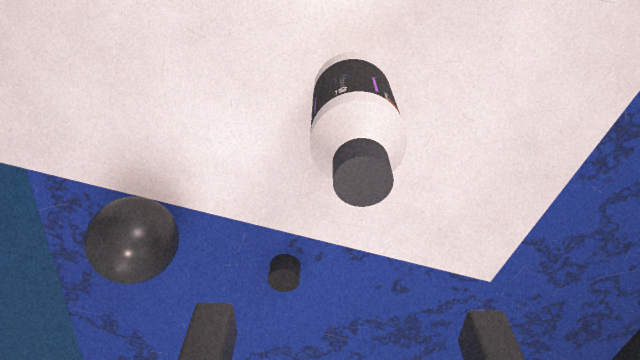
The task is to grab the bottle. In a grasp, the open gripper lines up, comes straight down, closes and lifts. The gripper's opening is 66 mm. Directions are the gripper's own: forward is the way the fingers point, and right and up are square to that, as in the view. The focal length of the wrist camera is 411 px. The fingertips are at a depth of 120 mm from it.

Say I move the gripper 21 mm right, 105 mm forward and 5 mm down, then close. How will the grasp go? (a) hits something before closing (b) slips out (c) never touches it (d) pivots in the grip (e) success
e
